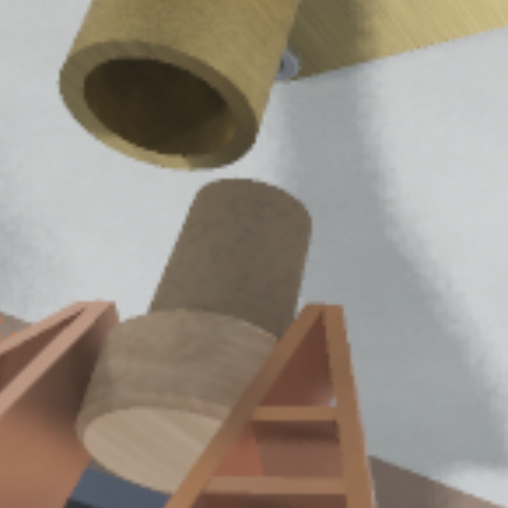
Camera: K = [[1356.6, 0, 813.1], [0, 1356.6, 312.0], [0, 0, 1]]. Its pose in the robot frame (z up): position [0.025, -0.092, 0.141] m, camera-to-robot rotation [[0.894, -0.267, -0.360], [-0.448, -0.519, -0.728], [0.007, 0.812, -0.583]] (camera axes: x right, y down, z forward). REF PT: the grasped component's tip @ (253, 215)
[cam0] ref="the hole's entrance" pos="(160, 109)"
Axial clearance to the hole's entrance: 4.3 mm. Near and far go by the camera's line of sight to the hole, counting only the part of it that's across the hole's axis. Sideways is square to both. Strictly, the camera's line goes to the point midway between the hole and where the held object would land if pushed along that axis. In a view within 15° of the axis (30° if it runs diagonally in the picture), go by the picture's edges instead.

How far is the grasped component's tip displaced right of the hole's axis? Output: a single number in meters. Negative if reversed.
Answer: +0.0118
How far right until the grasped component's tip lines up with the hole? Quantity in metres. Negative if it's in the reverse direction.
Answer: -0.0118
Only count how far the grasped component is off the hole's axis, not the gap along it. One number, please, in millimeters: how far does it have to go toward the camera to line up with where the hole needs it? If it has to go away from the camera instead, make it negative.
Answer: +6.9 mm
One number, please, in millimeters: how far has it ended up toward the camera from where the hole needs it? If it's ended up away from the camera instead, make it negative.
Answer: -6.9 mm
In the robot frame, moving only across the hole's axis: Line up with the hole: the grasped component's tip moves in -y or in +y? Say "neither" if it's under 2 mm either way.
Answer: +y
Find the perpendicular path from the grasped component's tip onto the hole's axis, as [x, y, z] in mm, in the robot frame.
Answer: [-0.5, 13.6, 0.0]
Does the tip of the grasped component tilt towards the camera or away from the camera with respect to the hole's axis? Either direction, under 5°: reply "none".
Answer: none
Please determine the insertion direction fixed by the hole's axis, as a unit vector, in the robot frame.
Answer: [0.00, 0.00, -1.00]
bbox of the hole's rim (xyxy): [83, 57, 234, 156]
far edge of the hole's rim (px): (148, 150)
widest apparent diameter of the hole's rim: 158 px
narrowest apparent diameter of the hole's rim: 89 px
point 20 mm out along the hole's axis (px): (102, 262)
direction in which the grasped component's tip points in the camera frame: [-0.01, -0.81, 0.58]
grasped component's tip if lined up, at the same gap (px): (148, 139)
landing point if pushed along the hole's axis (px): (262, 185)
